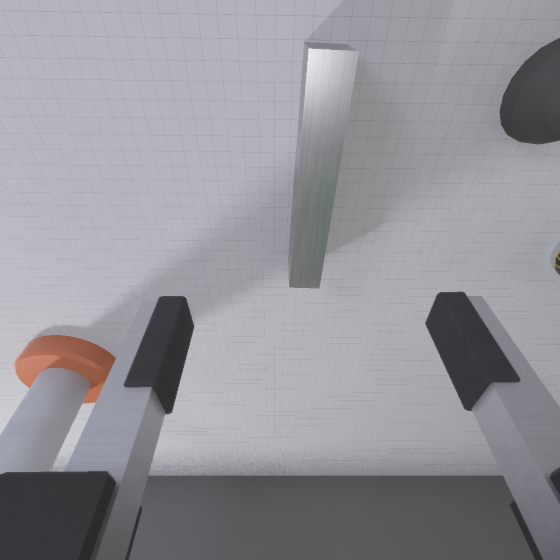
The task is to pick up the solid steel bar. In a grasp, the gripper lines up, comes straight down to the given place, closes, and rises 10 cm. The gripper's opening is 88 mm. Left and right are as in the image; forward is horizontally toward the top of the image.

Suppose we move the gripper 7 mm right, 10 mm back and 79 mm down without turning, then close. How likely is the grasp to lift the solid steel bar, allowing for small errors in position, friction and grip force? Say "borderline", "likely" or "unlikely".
borderline

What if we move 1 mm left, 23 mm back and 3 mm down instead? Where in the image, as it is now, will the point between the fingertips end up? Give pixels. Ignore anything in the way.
(304, 343)

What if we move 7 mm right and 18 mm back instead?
(325, 341)

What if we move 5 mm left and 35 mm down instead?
(292, 254)

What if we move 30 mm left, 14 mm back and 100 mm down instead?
(249, 212)
